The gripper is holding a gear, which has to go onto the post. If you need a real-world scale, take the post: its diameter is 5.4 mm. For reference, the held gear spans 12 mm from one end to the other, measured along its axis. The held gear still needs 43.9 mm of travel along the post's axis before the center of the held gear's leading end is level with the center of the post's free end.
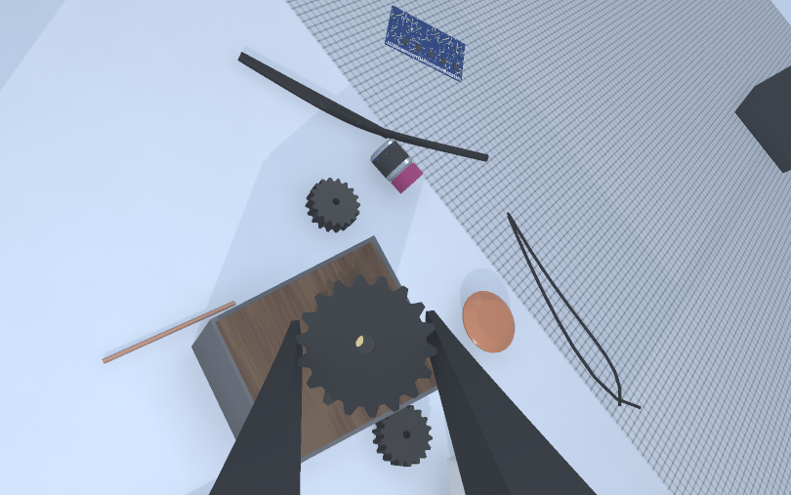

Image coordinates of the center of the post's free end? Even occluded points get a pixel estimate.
x=356, y=339
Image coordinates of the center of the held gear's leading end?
x=365, y=343
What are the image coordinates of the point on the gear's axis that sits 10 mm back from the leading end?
x=365, y=344
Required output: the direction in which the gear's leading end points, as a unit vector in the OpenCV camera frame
[0.04, 0.11, 0.99]
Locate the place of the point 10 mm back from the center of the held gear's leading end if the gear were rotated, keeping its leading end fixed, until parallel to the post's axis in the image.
x=367, y=344
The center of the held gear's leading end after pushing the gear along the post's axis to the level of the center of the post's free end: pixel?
x=360, y=341
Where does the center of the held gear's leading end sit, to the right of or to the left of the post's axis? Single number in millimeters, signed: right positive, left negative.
1.4
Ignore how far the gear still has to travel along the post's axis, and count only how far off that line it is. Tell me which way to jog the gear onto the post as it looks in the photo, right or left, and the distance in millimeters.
Left, 1.4 millimeters
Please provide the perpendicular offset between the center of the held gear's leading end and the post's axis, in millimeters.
1.5
